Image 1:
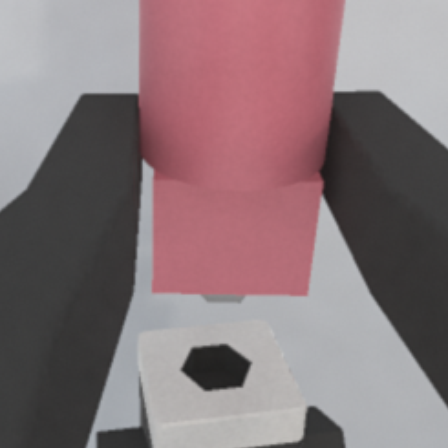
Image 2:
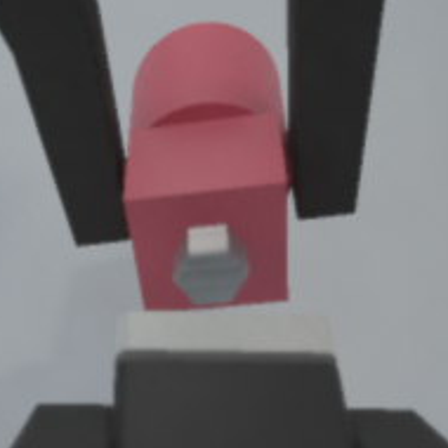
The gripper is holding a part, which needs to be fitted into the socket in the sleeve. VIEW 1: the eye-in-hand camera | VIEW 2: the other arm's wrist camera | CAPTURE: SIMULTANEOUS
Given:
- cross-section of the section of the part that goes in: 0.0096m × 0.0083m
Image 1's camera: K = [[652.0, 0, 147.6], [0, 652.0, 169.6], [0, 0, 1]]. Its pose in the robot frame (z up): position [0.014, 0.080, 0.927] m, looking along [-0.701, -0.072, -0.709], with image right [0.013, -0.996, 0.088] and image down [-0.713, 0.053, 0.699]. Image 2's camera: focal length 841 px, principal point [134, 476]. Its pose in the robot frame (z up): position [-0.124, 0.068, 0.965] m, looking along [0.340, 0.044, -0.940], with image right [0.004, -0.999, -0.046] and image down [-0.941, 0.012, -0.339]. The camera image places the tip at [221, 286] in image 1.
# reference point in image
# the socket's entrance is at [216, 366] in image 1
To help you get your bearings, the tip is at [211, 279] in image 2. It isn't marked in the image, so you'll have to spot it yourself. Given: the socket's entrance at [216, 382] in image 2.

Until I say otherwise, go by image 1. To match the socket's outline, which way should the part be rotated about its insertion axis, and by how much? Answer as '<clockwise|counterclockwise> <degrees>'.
counterclockwise 9
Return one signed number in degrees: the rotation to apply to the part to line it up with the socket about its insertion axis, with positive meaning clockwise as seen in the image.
-9
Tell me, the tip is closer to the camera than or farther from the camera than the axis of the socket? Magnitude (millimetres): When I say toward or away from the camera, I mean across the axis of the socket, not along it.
closer, 1.9 mm
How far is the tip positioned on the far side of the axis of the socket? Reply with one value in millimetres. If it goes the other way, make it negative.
-1.9
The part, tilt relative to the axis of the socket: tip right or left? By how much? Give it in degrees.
left, 1°
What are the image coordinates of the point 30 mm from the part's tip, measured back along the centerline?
[234, 88]
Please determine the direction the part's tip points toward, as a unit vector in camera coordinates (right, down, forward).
[0.00, 0.90, 0.44]
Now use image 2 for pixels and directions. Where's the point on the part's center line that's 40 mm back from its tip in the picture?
[206, 116]
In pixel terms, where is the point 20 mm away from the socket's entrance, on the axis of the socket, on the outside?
[209, 275]
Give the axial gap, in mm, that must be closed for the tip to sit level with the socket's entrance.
16.7 mm
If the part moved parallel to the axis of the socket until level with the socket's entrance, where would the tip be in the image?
[216, 370]
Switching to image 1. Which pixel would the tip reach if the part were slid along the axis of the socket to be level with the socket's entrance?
[218, 374]
